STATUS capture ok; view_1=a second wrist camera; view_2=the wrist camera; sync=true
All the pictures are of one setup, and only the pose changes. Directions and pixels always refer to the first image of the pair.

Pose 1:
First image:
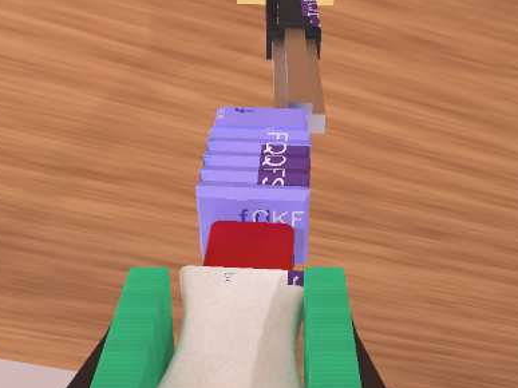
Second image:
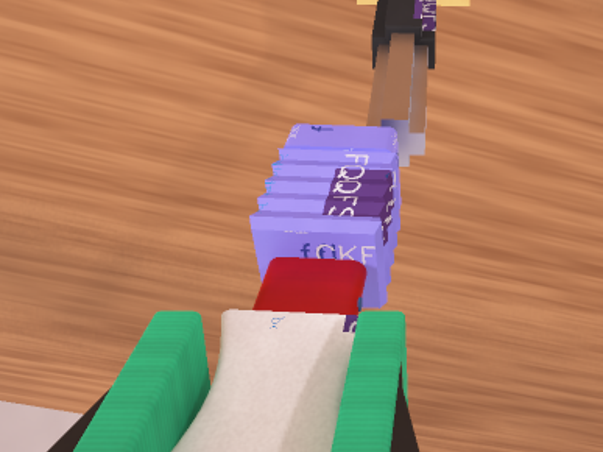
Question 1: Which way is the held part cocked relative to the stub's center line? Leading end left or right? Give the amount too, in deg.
right, 4 degrees
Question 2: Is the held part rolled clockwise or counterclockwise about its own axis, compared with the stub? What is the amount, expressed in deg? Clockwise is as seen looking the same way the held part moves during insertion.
counterclockwise, 1 degree
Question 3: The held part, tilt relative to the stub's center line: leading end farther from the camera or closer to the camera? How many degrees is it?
0 degrees
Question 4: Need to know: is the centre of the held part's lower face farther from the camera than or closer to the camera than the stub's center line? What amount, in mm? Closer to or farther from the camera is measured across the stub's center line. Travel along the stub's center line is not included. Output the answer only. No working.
closer, 1 mm
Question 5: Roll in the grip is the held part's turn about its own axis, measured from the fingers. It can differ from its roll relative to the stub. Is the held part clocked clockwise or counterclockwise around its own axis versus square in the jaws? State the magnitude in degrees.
0 degrees
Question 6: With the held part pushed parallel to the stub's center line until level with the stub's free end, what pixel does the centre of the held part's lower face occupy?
[263, 121]
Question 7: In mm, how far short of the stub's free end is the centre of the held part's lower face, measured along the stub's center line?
9 mm

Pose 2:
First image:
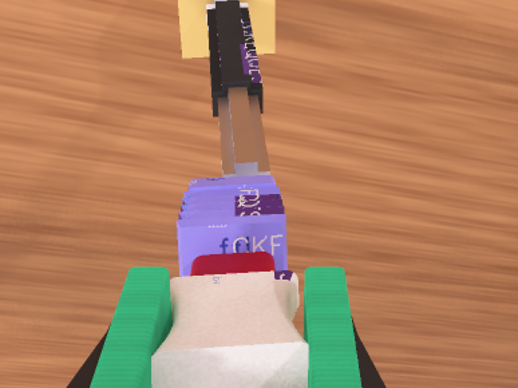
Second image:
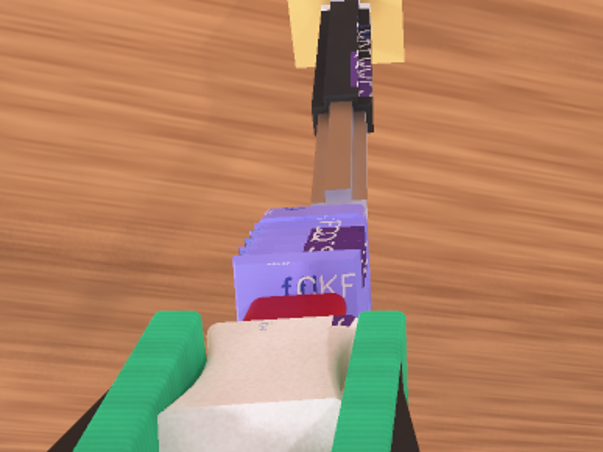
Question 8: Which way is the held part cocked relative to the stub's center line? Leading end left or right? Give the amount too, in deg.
right, 2 degrees
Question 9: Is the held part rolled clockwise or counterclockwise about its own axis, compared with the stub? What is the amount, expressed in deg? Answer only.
0 degrees
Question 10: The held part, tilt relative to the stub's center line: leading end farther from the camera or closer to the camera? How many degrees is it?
farther, 23 degrees
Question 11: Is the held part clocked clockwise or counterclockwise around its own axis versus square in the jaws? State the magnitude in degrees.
counterclockwise, 2 degrees
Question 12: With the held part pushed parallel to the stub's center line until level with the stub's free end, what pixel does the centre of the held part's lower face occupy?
[230, 182]
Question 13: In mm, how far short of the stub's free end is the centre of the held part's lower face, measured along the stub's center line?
15 mm
